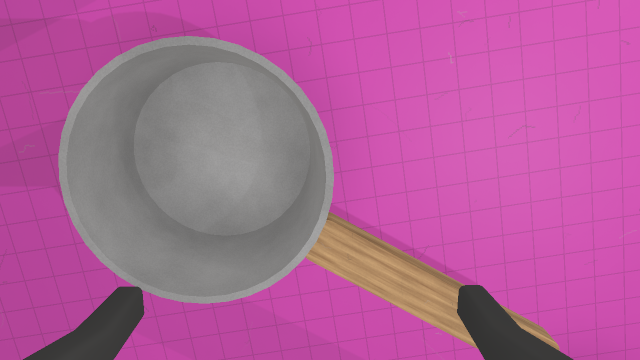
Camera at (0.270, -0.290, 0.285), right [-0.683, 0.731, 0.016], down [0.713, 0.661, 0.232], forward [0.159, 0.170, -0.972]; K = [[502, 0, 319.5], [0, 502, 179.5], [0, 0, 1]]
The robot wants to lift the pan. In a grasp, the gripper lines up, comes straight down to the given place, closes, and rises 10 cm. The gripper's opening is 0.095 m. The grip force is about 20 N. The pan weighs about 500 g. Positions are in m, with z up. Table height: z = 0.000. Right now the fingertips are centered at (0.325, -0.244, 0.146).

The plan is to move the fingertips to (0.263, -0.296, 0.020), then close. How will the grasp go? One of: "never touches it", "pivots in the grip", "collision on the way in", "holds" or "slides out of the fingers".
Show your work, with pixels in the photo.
Open fingertips: (219, 40) and (406, 40)
Their height above the table: 0.020 m
Way in: a finger hits the pan at (198, 45).
Answer: collision on the way in

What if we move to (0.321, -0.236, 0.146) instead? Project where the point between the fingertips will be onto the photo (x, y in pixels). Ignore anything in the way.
(327, 309)

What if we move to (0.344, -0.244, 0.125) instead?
(264, 312)
